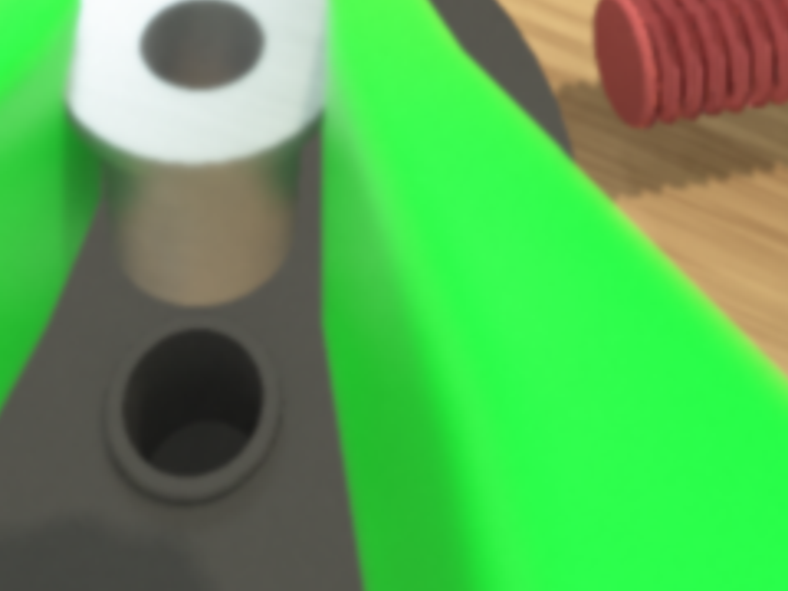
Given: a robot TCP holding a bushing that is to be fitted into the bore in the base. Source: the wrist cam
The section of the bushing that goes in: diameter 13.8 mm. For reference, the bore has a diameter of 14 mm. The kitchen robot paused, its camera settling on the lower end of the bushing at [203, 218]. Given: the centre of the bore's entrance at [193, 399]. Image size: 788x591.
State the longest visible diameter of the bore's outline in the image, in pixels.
153 px
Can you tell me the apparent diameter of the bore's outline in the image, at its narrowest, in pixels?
138 px
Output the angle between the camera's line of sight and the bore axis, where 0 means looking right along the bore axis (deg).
20°
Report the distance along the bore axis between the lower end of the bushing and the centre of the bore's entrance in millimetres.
41.4 mm
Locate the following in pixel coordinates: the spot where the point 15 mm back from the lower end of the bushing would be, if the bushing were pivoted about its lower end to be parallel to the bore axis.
[193, 106]
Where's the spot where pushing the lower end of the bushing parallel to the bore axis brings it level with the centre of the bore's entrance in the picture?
[221, 425]
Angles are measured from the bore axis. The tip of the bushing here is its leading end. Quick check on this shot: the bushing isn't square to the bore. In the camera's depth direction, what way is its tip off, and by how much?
Toward the camera, 7°
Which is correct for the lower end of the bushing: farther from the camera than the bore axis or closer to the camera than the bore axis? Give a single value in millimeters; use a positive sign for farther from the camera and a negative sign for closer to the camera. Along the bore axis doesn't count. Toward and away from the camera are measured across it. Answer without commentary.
-2.9
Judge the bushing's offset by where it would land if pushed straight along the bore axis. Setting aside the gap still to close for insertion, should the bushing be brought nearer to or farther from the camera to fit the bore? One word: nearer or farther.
farther
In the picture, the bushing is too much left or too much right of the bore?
Too much right
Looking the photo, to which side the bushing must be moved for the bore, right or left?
Left
